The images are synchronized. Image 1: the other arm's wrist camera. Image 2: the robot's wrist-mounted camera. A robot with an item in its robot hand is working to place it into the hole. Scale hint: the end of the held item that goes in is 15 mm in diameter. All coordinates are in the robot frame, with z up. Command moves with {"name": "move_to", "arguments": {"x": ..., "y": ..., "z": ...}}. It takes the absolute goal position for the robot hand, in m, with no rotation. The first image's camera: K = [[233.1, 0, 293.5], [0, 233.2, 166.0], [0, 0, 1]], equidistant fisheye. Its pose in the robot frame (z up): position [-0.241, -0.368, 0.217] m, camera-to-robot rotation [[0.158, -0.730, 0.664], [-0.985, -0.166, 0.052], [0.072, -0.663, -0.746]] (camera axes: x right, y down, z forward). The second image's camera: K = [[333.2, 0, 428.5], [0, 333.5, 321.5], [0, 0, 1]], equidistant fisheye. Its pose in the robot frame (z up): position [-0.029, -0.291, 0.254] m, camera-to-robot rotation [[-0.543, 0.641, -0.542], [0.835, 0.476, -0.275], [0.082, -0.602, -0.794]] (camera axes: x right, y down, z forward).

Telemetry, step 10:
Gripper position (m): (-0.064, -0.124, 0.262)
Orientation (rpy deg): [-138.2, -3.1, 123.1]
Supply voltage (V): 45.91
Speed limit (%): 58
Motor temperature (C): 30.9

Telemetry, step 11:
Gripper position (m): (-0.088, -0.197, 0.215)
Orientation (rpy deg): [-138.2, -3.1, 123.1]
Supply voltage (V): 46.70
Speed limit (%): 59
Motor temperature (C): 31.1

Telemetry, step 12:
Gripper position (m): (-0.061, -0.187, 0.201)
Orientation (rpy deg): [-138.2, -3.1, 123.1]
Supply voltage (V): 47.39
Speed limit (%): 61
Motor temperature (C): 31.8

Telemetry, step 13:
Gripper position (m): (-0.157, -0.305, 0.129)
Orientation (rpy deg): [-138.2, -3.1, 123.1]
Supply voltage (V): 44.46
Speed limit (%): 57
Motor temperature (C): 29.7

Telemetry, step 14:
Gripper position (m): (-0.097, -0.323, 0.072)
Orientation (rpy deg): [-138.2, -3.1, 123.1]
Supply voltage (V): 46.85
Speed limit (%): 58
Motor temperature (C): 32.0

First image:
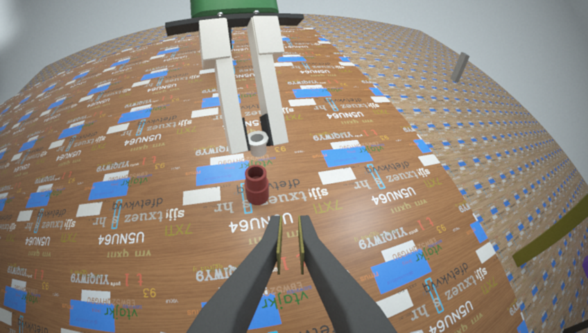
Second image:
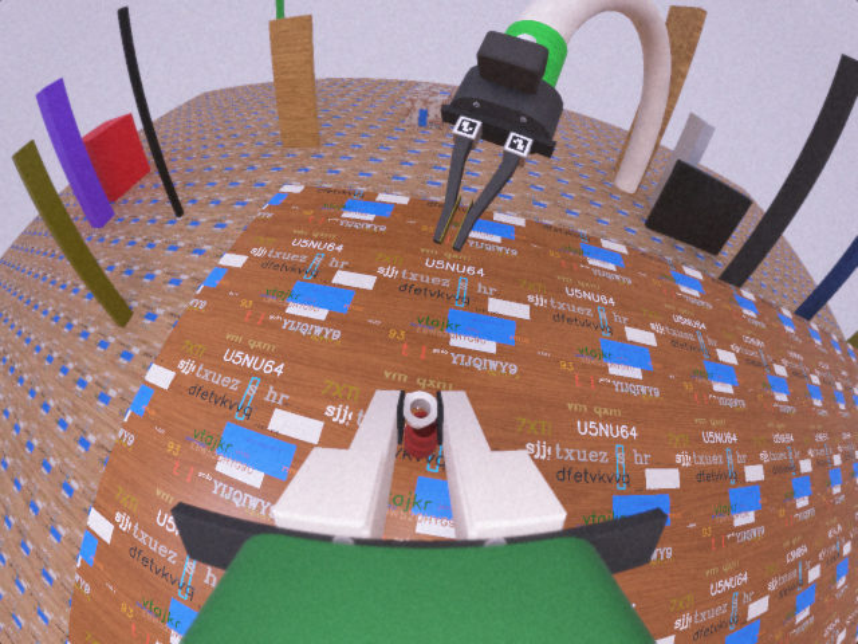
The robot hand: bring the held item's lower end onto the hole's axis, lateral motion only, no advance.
{"name": "move_to", "arguments": {"x": -0.102, "y": -0.320, "z": 0.072}}
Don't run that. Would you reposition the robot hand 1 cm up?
{"name": "move_to", "arguments": {"x": -0.097, "y": -0.323, "z": 0.082}}
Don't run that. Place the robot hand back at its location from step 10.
{"name": "move_to", "arguments": {"x": -0.064, "y": -0.124, "z": 0.262}}
